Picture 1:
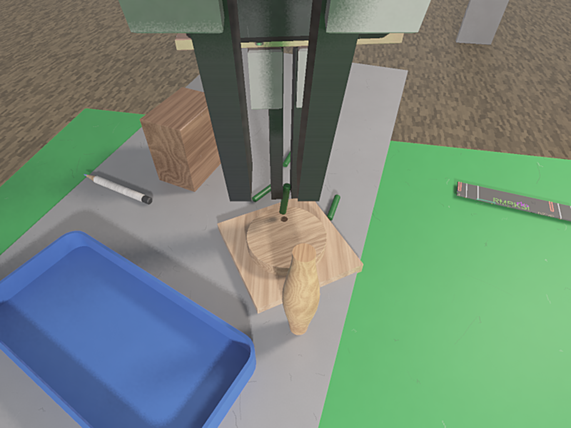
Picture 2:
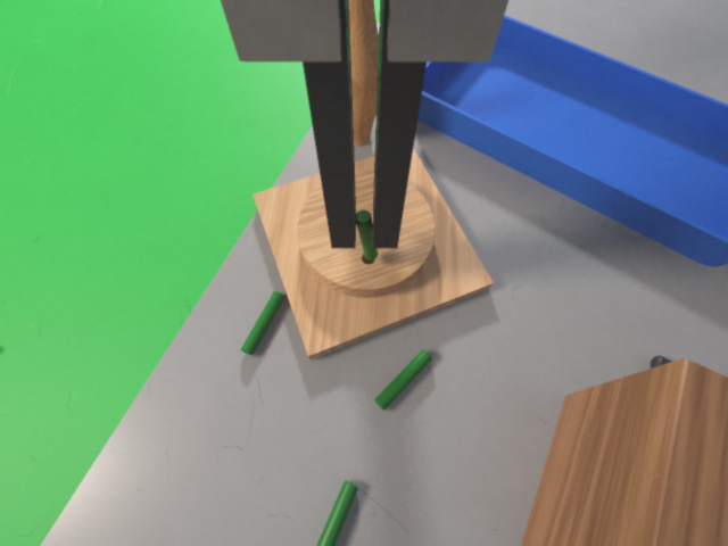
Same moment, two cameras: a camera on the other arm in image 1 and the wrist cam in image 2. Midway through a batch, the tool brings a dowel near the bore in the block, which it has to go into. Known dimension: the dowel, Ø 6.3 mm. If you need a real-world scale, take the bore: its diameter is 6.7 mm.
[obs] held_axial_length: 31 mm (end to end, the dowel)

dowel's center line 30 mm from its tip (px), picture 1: (287, 186)
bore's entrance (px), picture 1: (284, 219)
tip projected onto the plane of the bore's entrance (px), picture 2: (371, 261)
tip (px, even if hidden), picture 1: (282, 212)
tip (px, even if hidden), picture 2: (371, 254)

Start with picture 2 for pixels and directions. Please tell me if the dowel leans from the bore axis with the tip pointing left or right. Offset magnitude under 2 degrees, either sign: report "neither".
right

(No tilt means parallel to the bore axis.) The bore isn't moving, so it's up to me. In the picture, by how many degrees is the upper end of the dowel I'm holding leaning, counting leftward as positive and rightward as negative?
7°
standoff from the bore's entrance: 6.9 mm
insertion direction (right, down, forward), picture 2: [0.00, 0.44, 0.90]
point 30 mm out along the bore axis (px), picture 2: (369, 224)

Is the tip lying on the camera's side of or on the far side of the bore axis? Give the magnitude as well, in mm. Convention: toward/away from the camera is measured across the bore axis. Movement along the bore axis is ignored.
camera's side, 1.6 mm
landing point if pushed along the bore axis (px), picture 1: (282, 217)
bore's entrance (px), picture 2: (368, 258)
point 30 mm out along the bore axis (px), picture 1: (284, 194)
